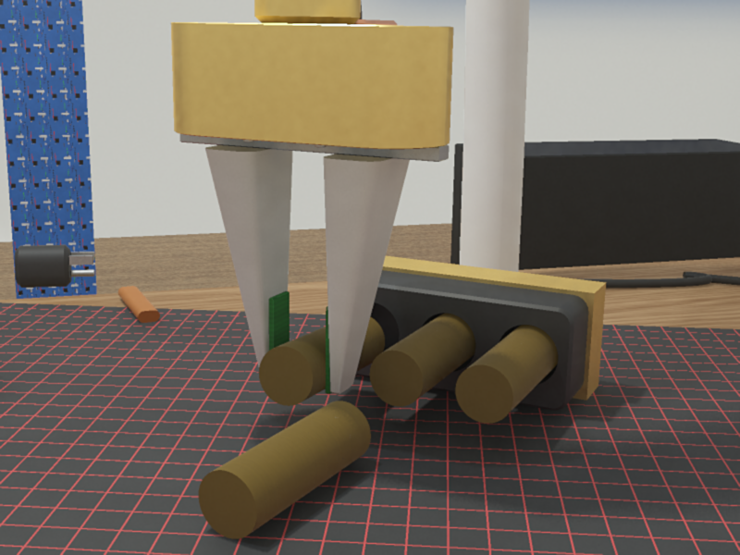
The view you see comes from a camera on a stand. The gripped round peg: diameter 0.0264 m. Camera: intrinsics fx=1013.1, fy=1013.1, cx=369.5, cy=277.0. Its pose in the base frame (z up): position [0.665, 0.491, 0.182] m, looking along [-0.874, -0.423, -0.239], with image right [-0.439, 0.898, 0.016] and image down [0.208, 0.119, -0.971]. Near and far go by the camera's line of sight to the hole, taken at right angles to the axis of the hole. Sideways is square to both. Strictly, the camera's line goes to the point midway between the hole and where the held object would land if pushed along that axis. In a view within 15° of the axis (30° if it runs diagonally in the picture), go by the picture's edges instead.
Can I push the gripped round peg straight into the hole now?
Not yet. Tilt the gripped round peg's rear end 5 deg away from the camera, pivoting on its tip. Then slide it straight in.

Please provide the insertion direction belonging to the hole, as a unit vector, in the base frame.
[-1.00, 0.00, 0.00]

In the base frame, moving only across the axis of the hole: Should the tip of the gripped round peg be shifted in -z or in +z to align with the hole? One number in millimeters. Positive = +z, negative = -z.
0.6

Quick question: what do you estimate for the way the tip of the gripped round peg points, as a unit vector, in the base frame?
[-1.00, -0.05, -0.08]
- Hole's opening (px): (372, 330)
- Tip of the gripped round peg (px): (360, 339)
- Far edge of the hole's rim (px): (350, 343)
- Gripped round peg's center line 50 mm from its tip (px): (317, 360)
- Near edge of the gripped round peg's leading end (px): (381, 327)
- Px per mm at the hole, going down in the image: 1.9
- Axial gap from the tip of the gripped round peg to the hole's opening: 15.2 mm
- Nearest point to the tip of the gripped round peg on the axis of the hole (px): (359, 338)
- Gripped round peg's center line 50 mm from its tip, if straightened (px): (312, 367)
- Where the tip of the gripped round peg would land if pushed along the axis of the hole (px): (373, 332)
